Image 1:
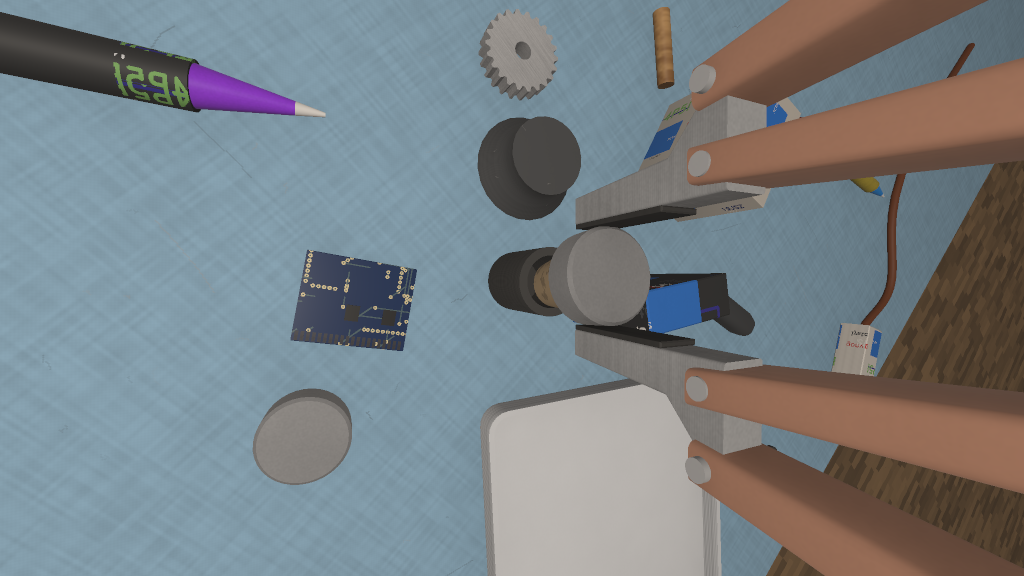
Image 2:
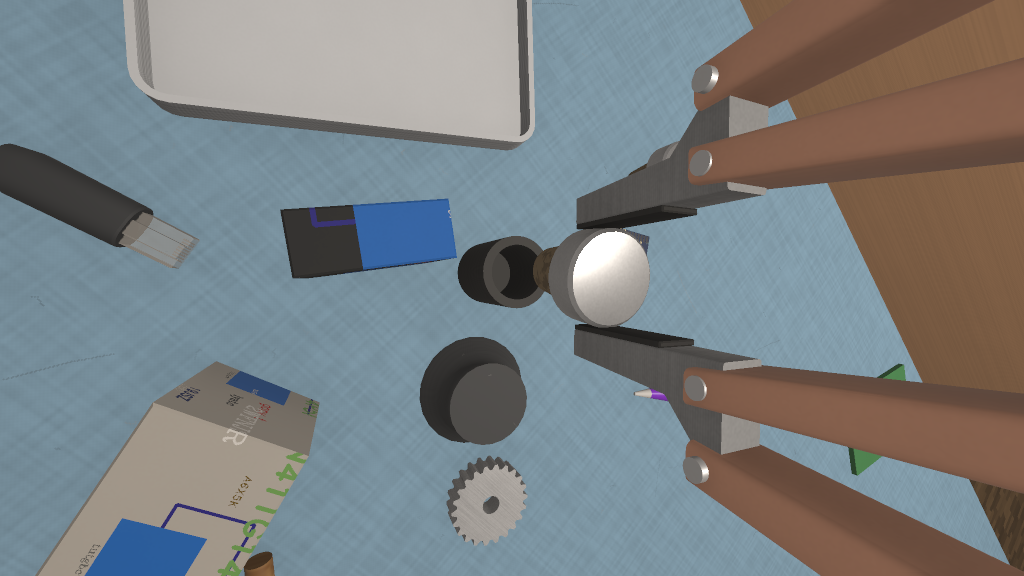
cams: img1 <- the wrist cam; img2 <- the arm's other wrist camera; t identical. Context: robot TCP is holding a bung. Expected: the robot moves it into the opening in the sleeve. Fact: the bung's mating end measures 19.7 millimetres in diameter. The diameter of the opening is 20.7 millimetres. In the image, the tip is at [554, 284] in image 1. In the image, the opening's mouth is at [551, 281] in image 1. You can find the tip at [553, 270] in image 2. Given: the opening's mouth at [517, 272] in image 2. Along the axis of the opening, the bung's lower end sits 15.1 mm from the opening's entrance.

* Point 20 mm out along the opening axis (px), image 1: [578, 282]
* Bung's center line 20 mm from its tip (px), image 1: [585, 279]
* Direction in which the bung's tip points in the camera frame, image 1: [-0.39, 0.06, 0.92]
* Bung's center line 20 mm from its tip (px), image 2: [585, 275]
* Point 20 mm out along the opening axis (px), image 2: [541, 271]
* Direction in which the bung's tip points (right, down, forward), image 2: [-0.41, -0.11, 0.91]
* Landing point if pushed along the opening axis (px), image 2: [534, 270]
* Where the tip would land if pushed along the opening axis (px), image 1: [535, 283]
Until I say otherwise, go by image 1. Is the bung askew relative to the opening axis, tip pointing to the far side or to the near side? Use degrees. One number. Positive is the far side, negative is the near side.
+1
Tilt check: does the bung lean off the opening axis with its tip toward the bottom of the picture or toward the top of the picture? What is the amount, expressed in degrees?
Down, 5°
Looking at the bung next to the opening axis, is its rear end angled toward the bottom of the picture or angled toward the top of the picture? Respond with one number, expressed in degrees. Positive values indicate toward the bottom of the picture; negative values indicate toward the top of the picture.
-5
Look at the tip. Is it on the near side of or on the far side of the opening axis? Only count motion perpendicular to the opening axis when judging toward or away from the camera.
Near side
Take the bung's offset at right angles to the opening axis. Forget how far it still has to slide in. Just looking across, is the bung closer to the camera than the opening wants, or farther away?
closer
